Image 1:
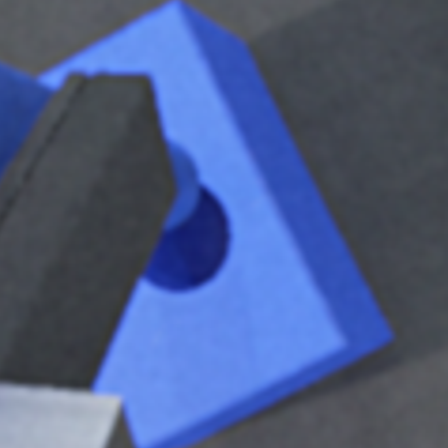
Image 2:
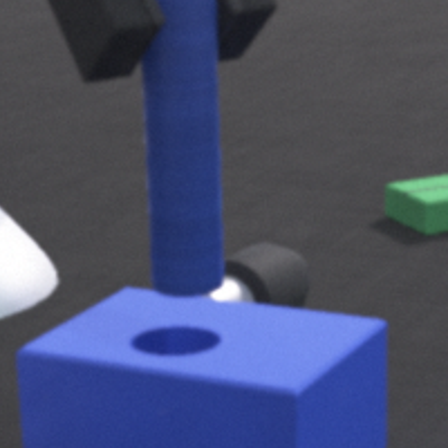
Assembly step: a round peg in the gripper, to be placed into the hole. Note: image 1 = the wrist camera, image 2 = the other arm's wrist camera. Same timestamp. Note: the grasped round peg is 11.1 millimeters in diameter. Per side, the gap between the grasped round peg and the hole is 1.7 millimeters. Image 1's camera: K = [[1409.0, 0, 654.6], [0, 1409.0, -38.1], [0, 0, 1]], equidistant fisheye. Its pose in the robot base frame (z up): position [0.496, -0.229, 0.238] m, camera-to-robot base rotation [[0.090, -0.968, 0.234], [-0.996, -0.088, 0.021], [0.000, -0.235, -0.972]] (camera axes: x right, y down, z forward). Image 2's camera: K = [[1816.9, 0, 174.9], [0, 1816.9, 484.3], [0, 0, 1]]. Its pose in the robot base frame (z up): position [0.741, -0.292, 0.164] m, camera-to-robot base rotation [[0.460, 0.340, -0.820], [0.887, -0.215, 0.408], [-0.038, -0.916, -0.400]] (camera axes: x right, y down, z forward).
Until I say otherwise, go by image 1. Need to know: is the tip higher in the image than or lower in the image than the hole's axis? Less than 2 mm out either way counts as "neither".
higher
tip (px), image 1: (156, 183)
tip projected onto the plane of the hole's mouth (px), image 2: (190, 351)
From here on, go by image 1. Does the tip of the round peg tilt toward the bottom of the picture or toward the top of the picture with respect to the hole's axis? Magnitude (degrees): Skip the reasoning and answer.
down, 1°
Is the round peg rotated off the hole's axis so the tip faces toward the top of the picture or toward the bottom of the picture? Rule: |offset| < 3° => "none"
none
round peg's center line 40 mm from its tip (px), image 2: (177, 22)
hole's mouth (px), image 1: (177, 235)
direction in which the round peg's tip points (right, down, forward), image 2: [0.04, 0.91, 0.42]
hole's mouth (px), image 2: (175, 340)
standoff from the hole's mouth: 10.6 mm
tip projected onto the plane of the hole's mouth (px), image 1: (184, 190)
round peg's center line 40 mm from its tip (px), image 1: (15, 136)
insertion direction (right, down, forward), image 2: [0.04, 0.92, 0.40]
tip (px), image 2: (188, 285)
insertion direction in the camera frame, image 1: [0.00, 0.24, 0.97]
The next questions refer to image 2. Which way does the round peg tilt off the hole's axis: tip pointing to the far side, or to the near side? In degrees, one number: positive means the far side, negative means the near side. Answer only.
+1
